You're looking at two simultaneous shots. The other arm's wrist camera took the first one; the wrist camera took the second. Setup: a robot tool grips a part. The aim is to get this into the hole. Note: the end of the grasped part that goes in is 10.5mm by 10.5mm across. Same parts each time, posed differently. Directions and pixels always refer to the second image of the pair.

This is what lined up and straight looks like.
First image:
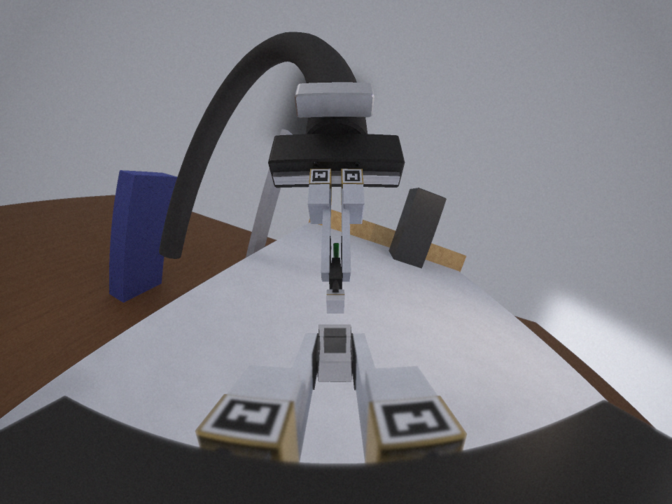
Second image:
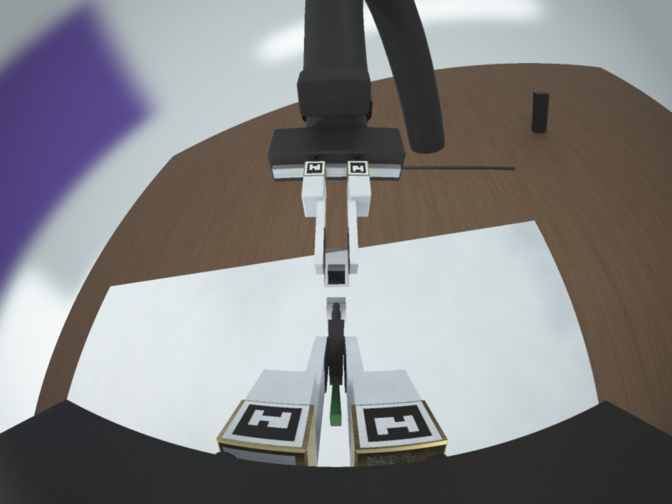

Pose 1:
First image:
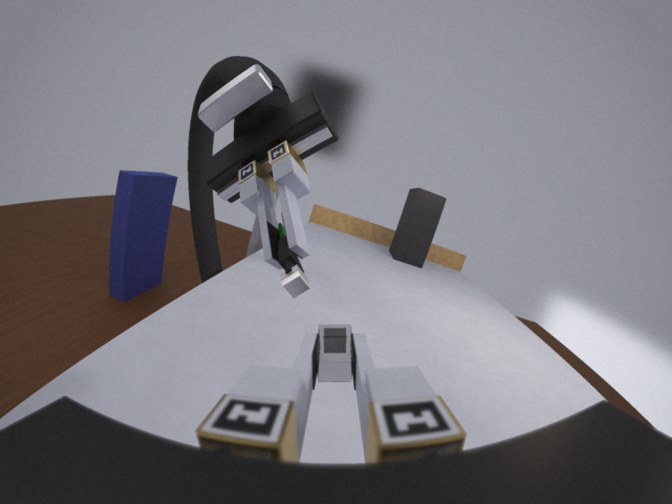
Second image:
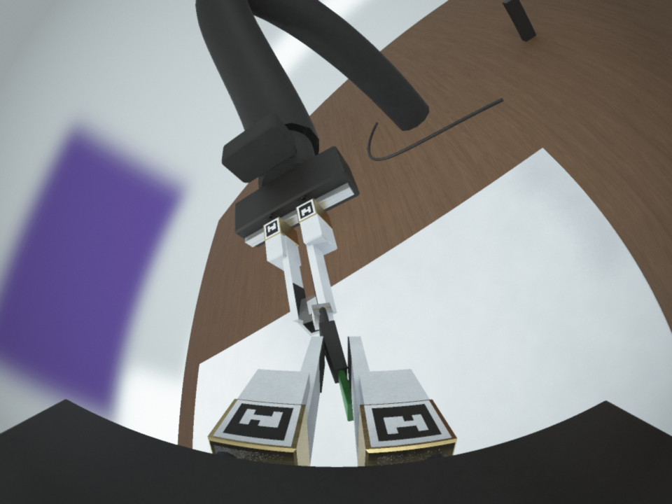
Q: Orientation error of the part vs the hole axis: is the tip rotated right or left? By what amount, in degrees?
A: left, 12°
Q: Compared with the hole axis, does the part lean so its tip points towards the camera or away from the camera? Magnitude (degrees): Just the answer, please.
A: away, 10°
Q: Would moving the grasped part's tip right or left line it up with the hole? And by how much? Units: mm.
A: left, 4 mm
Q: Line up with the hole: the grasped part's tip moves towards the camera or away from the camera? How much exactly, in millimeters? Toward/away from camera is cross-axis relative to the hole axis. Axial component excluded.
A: away, 29 mm
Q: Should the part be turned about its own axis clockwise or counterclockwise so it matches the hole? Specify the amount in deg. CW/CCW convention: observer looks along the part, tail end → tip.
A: counterclockwise, 28°
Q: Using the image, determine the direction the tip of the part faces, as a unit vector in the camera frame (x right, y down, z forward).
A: [-0.23, -0.40, 0.89]
